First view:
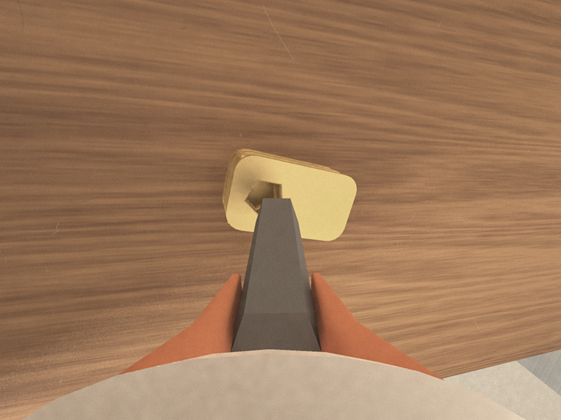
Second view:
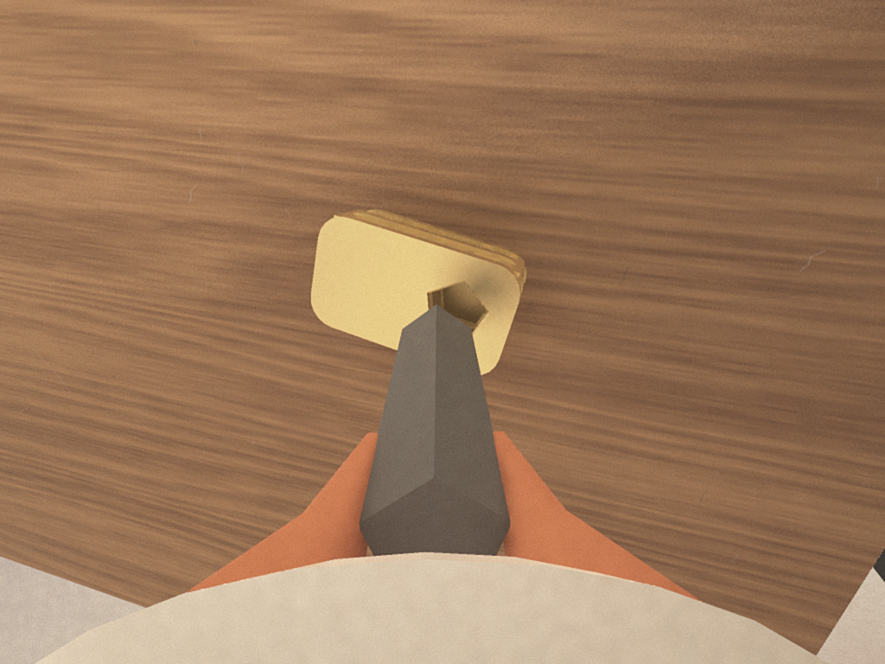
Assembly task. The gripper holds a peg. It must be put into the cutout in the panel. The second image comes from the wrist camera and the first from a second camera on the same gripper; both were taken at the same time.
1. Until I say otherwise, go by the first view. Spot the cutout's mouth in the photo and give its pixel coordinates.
(265, 198)
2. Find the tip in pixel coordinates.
(276, 215)
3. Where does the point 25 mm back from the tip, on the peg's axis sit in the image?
(276, 234)
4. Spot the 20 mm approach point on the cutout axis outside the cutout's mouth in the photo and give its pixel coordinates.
(272, 207)
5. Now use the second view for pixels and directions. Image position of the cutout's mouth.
(455, 312)
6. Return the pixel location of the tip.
(436, 338)
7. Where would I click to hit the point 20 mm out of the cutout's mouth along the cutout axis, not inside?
(444, 327)
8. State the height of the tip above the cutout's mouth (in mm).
33.0
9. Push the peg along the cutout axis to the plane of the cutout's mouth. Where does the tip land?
(456, 311)
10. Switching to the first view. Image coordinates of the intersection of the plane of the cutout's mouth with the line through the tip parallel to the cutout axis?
(264, 199)
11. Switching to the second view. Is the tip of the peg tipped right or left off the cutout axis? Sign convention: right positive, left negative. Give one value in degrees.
-15
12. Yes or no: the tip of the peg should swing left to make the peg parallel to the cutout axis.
No
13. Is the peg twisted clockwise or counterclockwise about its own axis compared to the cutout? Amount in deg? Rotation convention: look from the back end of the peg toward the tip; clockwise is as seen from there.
15° counterclockwise
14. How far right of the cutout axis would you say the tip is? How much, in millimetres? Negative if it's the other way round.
0.4
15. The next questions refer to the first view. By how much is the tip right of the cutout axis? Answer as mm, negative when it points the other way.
-0.4
